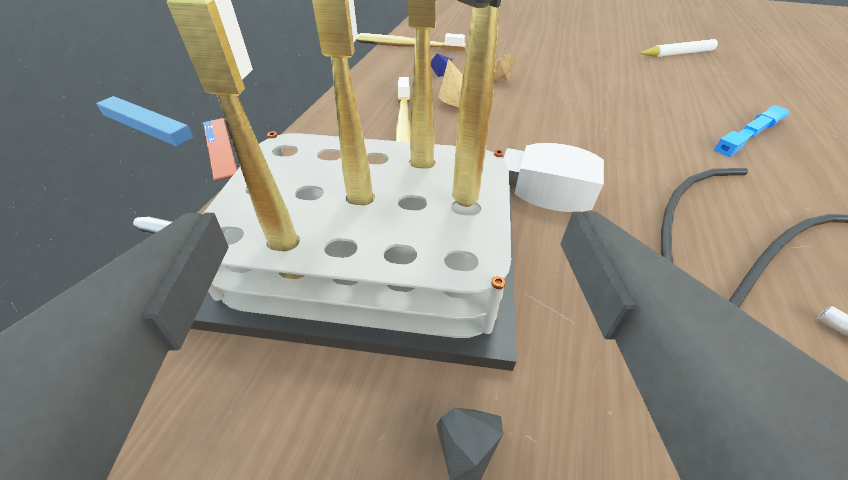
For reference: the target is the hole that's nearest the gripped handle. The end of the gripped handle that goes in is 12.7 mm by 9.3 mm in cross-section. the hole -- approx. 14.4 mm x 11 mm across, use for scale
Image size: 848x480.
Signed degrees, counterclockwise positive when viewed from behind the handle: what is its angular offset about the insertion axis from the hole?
-14
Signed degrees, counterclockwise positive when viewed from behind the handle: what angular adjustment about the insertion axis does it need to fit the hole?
+14
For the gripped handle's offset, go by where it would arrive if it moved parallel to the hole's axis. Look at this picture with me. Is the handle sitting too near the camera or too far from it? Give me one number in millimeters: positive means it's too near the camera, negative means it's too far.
-1.7 mm
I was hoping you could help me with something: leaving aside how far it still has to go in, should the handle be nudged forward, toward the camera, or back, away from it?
forward
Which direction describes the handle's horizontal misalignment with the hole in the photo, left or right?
Left
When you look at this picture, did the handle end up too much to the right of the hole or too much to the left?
left
